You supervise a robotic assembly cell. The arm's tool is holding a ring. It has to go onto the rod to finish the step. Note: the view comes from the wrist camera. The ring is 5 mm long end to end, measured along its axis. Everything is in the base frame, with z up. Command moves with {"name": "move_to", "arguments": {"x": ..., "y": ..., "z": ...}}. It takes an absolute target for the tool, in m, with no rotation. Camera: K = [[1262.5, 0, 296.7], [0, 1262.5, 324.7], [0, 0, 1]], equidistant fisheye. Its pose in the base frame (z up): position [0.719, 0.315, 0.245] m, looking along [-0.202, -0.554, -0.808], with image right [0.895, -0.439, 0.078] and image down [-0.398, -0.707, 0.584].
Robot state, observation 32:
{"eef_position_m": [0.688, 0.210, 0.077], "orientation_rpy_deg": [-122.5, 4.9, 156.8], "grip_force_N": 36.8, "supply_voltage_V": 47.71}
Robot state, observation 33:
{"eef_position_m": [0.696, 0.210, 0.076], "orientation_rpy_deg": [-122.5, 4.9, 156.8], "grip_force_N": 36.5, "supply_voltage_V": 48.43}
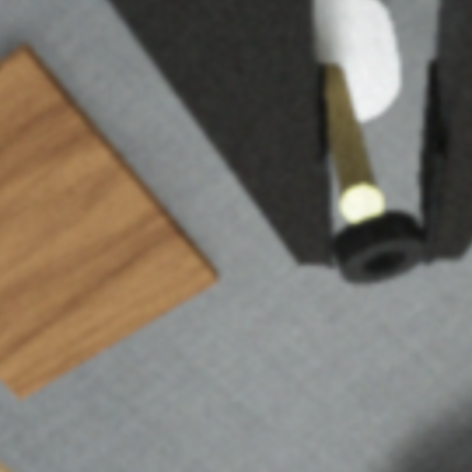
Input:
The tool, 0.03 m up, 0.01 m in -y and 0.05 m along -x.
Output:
{"name": "move_to", "arguments": {"x": 0.646, "y": 0.200, "z": 0.106}}
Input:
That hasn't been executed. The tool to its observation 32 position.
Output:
{"name": "move_to", "arguments": {"x": 0.688, "y": 0.210, "z": 0.077}}
